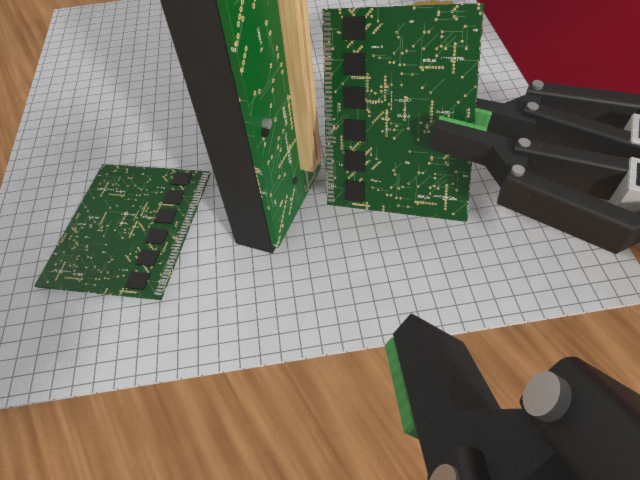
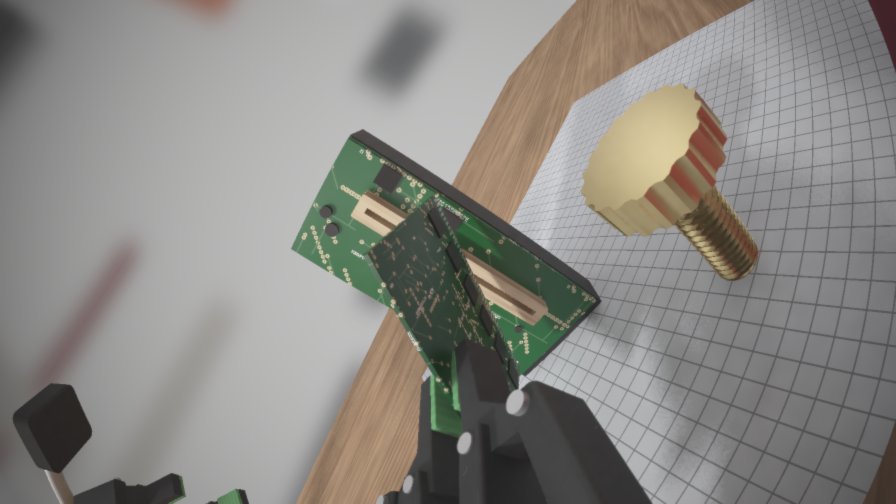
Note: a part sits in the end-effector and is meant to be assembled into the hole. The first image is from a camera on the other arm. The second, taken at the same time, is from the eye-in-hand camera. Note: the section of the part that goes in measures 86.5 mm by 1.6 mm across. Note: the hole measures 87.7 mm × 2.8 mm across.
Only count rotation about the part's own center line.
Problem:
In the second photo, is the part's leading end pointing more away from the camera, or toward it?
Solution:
away
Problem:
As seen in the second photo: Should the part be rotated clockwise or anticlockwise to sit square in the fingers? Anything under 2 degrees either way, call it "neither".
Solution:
anticlockwise
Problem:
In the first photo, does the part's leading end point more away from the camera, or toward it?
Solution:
away
